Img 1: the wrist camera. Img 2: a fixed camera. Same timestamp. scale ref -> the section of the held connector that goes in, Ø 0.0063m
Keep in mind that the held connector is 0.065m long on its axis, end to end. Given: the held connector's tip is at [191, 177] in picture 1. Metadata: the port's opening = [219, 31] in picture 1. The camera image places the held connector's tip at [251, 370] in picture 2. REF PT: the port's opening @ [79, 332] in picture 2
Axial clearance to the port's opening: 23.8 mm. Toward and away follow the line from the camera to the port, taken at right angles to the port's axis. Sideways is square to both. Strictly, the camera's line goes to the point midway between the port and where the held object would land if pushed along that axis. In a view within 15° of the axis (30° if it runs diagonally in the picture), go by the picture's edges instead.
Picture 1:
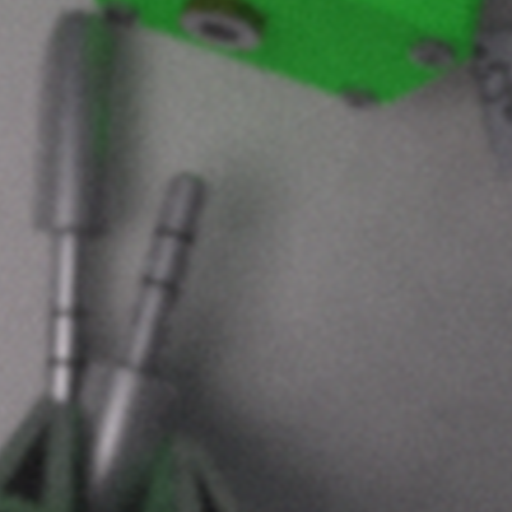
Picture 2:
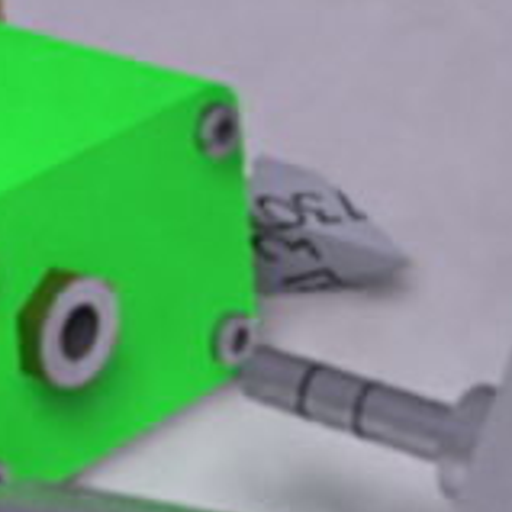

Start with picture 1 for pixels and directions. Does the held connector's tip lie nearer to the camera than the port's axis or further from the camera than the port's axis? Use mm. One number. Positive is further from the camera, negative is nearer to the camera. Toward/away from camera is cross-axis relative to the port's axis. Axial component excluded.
-0.8
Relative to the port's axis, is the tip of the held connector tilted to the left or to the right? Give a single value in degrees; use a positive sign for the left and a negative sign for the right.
0.0
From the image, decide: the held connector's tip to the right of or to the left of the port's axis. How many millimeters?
right, 2.2 mm
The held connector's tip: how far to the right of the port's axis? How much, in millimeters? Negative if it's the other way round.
2.2
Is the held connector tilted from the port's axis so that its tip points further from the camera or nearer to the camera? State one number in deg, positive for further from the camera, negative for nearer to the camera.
0.5
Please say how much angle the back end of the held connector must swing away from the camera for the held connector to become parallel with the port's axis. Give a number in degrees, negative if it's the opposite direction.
0.5
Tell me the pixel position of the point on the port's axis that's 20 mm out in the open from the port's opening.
[184, 151]
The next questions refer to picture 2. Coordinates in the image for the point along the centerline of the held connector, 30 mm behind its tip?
[472, 444]
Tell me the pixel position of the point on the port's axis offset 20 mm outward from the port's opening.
[213, 378]
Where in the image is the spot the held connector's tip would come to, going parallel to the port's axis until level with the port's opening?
[90, 315]
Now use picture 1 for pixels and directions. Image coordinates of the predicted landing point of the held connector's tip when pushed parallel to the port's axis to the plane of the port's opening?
[233, 33]
